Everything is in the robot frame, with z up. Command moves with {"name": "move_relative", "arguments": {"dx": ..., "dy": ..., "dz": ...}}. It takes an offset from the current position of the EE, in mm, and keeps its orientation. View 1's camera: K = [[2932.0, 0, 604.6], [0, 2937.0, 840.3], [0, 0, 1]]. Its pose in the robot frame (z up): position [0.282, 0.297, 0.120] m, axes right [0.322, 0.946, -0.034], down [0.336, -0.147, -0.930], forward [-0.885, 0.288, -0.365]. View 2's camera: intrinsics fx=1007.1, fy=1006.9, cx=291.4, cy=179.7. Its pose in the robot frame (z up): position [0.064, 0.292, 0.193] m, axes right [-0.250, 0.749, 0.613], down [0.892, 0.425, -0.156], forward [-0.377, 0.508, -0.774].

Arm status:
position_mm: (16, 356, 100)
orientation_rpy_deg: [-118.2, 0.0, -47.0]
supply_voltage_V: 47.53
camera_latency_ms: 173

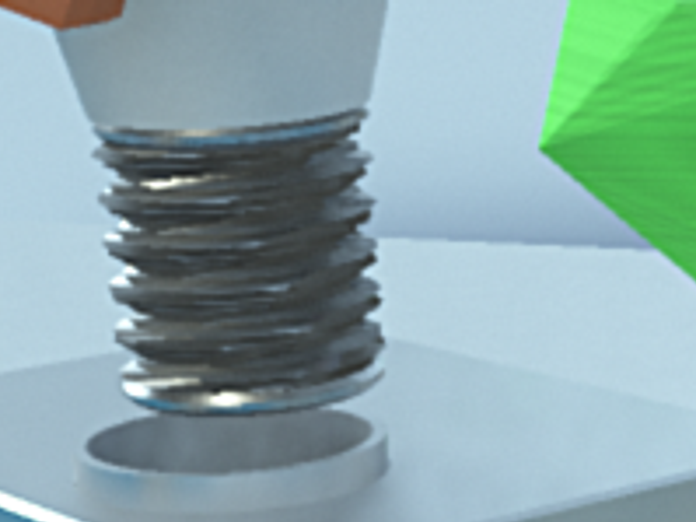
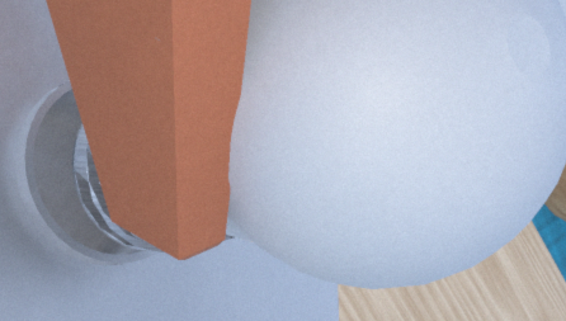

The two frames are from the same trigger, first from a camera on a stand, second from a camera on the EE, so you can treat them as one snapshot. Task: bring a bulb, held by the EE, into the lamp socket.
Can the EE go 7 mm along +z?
{"name": "move_relative", "arguments": {"dx": 0, "dy": 0, "dz": 7}}
